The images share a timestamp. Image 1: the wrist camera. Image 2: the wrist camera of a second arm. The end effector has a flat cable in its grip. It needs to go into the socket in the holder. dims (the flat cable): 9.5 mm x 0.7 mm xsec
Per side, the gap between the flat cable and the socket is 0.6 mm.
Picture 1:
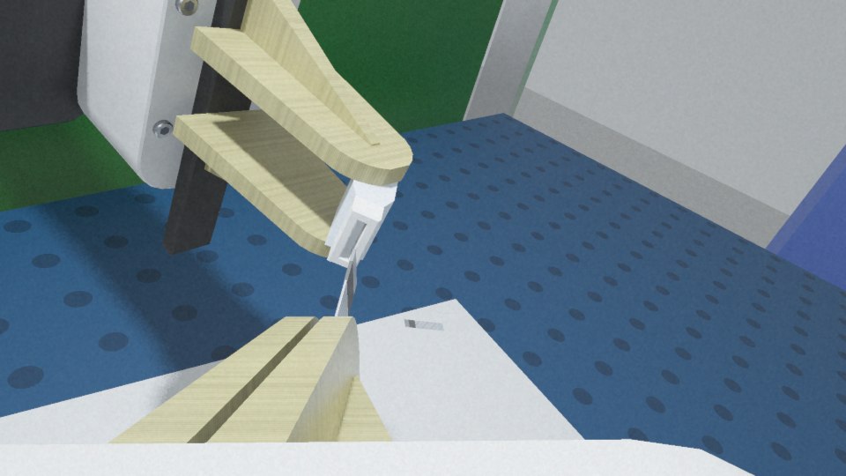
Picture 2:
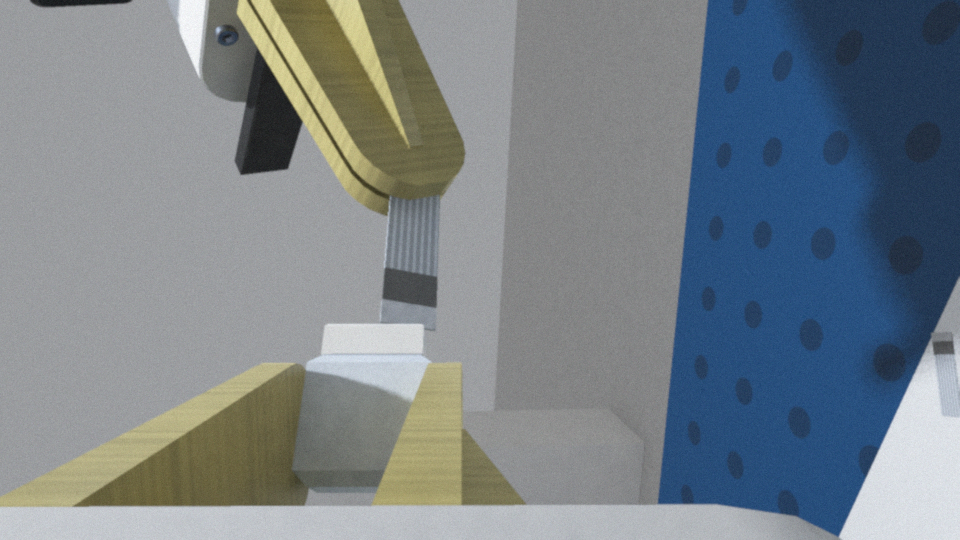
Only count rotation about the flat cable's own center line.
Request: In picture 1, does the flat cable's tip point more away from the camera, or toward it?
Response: away
